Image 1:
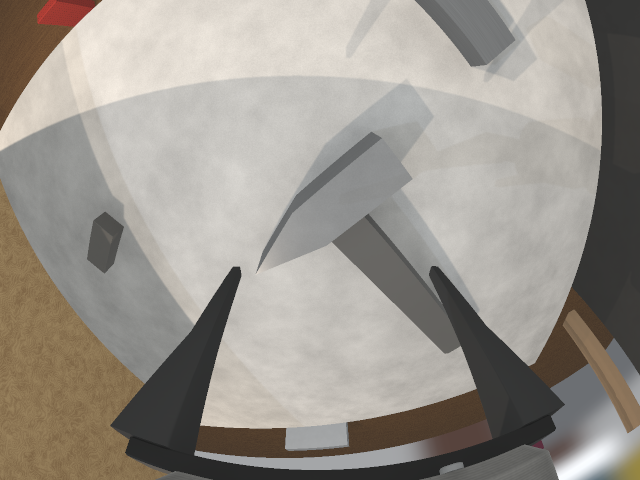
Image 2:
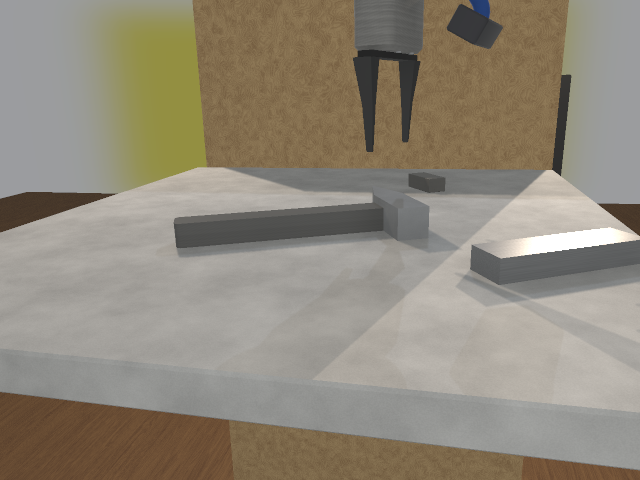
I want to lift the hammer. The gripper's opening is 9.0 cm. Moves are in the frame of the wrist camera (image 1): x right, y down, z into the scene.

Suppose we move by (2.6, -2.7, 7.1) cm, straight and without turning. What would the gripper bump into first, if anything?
The hammer

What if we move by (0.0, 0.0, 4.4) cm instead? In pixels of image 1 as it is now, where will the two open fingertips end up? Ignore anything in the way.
(261, 263) and (402, 263)

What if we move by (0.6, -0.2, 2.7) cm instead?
(265, 262) and (421, 261)

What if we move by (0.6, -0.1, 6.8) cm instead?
(276, 259) and (399, 259)

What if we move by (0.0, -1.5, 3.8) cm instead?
(259, 238) and (405, 238)
